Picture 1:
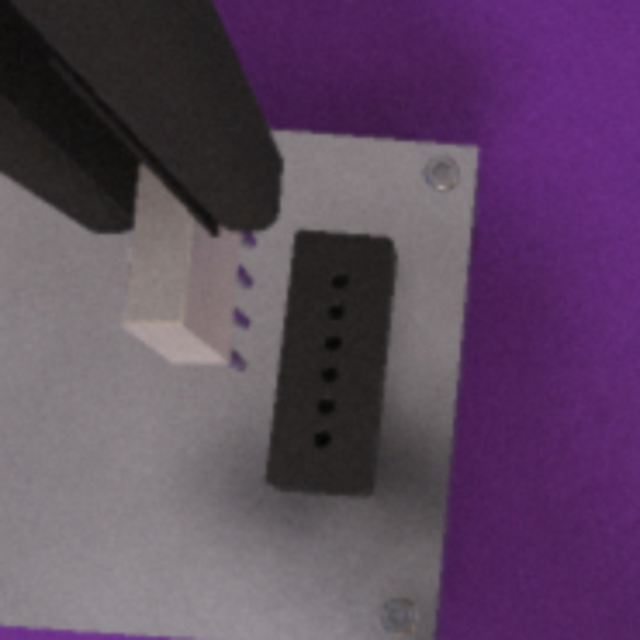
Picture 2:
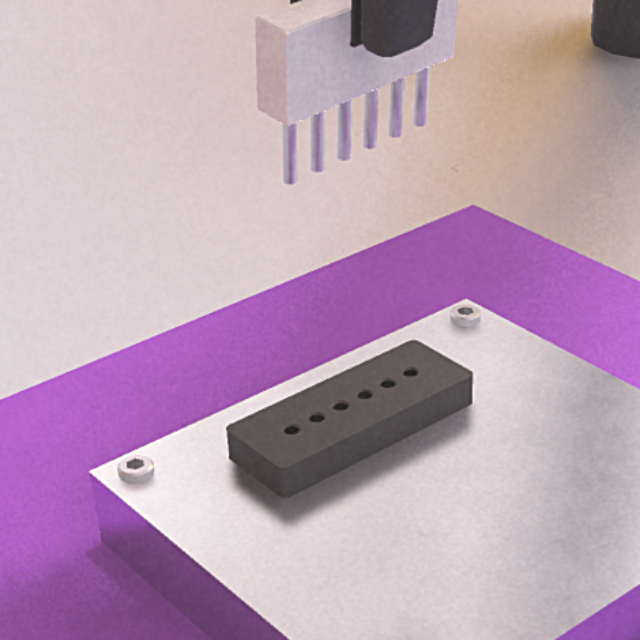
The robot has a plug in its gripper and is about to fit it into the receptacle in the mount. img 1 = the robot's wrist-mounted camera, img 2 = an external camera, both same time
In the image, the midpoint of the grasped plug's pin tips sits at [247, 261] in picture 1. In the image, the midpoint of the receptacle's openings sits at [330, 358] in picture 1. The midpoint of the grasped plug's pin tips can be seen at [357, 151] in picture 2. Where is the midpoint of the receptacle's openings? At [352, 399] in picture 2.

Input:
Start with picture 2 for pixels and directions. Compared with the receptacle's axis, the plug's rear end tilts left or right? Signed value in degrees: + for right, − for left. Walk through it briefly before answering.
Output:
Leading end at [357, 151]
10 mm back along its center line: [358, 86]
If it were straight, that would be at [355, 83]
The difference has a component of 3.6 px right
At about 7.17 px/mm, that's 3.6 / 7.17 = 0.5 mm
Its rear end leans asin(0.5 / 10) = 3° that way, so its leading end points left
Answer: 3
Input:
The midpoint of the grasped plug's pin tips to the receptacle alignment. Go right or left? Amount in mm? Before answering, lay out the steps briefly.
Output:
Leading end at [357, 151], receptacle at [352, 399]
Gap along the axis ≈ 44.2 mm
Pushed straight in, it lands at [364, 407]
Its miss has a component of 11.9 px right
Scale that way ≈ 6.11 px/mm
Offset = 11.9 / 6.11 = 1.9 mm
Answer: 1.9 mm left
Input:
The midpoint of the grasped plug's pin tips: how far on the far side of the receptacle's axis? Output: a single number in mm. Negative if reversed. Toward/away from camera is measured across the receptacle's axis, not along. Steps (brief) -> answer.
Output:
Picture 2: leading end at [357, 151], receptacle at [352, 399]
Picture 1: leading end at [247, 261], receptacle at [330, 358]
Let g be the gap along the axis, d the offset away from picture 2's camera, and s the offset to the right in picture 2
s ≈ 1.9 mm
In picture 2 it looks 35.7 mm out along the axis: 0.84 g + 0.55 d = 35.7
In picture 1 it looks 14.6 mm out along the axis: 0.29 g - 0.92 d - 0.25 s = 14.6
Solving: g = 44.1 mm, d = -2.5 mm
Answer: -2.5
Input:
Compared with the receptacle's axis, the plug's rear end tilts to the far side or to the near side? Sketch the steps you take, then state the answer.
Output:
Leading end at [357, 151]
10 mm back along its center line: [358, 86]
If it were straight, that would be at [355, 83]
The difference has a component of 2.9 px to the near side
At about 2.64 px/mm, that's 2.9 / 2.64 = 1.1 mm
Its rear end leans asin(1.1 / 10) = 6° that way, so its leading end points to the far side
Answer: Near side
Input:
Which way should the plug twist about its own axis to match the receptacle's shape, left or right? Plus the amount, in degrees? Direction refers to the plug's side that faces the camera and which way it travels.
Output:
3 degrees left
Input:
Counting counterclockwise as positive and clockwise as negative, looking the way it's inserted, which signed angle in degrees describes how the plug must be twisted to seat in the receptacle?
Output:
-3°
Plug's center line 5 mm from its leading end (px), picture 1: [232, 245]
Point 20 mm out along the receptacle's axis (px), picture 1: [308, 321]
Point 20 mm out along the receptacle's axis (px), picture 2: [348, 292]
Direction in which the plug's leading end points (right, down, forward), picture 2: [-0.03, 0.73, 0.68]
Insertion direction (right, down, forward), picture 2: [0.02, 0.80, 0.60]
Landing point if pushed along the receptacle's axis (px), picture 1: [310, 356]
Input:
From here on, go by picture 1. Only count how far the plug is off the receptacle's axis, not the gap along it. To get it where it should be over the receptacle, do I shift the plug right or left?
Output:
right
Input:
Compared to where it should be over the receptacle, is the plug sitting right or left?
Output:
left
